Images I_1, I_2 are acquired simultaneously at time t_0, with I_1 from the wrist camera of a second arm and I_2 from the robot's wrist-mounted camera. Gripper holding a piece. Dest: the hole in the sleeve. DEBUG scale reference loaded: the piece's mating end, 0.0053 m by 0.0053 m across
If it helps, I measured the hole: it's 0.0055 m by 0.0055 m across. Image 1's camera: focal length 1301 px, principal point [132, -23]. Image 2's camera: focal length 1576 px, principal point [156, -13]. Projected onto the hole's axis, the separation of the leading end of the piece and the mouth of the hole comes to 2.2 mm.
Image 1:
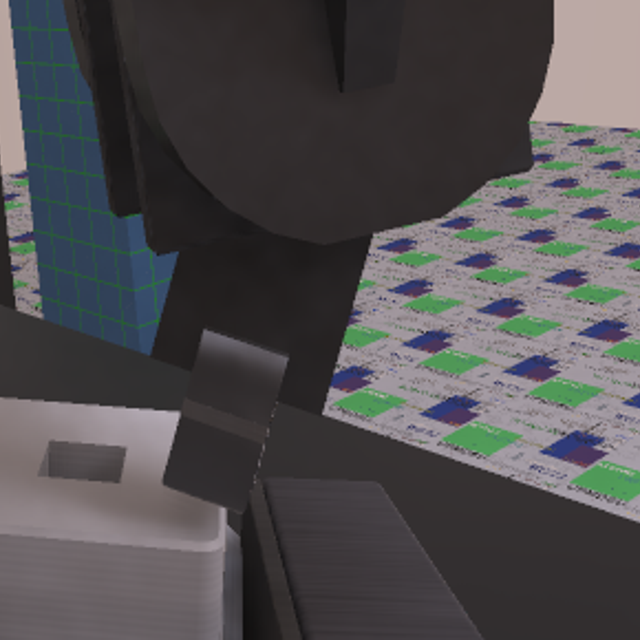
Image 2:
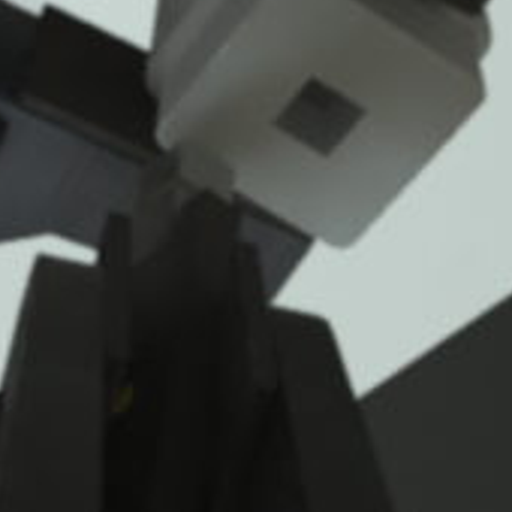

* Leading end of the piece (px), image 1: [208, 484]
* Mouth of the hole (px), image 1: [83, 461]
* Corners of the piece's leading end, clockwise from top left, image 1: [176, 454], [254, 482], [243, 516], [160, 485]
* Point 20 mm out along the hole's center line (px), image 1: [96, 170]
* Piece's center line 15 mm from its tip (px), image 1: [272, 254]
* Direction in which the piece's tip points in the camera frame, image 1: [-0.26, 0.96, 0.06]
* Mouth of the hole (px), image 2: [319, 117]
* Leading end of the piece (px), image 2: [190, 166]
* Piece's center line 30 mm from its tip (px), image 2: [126, 497]
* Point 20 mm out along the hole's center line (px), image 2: [326, 275]
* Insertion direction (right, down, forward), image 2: [0.07, -0.46, 0.89]
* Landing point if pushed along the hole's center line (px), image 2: [191, 151]
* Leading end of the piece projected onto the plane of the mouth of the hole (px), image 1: [206, 518]
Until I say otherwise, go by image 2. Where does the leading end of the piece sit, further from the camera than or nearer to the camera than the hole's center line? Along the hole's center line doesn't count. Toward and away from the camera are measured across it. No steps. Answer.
Further
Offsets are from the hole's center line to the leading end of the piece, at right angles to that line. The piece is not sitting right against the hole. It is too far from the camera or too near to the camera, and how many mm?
Too far from the camera, by 3 mm.
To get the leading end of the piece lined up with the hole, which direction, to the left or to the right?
Right
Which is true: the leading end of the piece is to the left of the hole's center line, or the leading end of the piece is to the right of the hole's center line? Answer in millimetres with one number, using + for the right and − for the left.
-10
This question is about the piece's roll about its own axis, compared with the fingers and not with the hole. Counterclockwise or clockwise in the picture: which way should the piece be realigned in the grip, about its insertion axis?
counterclockwise
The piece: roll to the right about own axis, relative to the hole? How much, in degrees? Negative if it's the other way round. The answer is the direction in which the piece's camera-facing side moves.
8
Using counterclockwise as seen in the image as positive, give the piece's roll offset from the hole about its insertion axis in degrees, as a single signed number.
-8
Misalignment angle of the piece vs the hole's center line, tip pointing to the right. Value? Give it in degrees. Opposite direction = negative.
5
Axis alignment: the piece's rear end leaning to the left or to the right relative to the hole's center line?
Left
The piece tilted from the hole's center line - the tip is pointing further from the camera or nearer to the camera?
Nearer
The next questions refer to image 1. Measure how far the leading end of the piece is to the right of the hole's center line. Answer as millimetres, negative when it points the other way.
8
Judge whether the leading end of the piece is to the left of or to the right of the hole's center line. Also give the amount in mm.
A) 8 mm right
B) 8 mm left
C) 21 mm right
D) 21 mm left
A
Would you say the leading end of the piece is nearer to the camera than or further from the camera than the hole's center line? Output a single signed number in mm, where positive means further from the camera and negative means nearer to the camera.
-7
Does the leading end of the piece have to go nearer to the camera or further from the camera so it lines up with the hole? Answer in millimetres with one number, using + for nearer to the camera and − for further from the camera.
-7
